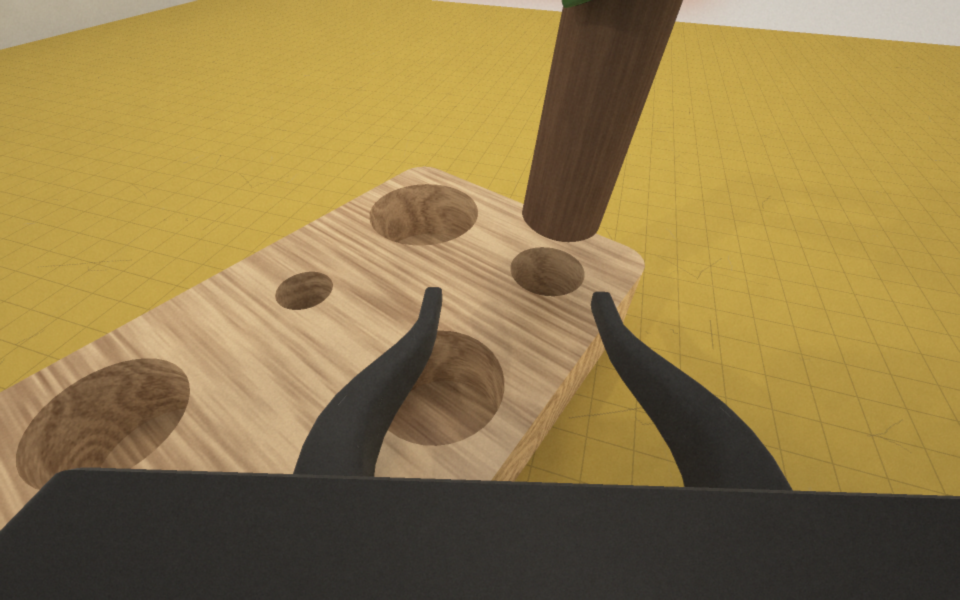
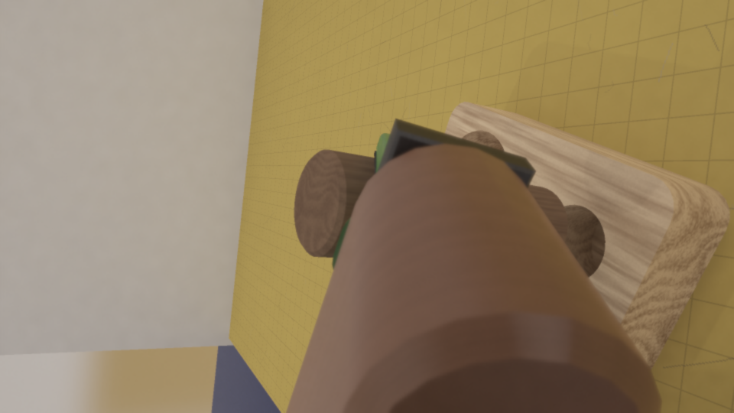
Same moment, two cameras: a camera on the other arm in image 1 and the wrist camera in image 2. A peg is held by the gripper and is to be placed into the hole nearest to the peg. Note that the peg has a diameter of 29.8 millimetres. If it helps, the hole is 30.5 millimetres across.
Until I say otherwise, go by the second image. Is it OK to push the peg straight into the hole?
No. Swing the peg's back end 5° to the far side, pivoting on its tip. Shift the peg 5.2 mm toward the bottom of the picture and 1.3 mm to the far side. Then guide it straight in.

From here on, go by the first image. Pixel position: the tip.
(559, 220)

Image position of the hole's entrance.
(547, 270)

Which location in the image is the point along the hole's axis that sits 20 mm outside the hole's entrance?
(554, 230)

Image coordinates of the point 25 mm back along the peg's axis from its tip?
(576, 159)

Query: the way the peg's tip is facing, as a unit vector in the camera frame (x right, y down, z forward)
[-0.10, 0.69, 0.72]

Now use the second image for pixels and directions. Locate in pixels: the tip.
(534, 226)

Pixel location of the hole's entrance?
(570, 243)

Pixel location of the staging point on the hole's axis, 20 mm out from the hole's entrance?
(533, 240)

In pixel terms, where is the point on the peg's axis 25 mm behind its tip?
(486, 221)

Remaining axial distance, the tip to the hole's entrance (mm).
21.3 mm

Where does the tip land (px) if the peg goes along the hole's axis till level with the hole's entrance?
(574, 230)

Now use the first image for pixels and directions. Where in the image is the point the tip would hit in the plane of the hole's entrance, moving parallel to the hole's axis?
(552, 262)

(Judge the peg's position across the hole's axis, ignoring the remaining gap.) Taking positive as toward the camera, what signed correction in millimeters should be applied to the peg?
+5.2 mm

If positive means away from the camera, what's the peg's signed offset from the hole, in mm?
+5.2 mm
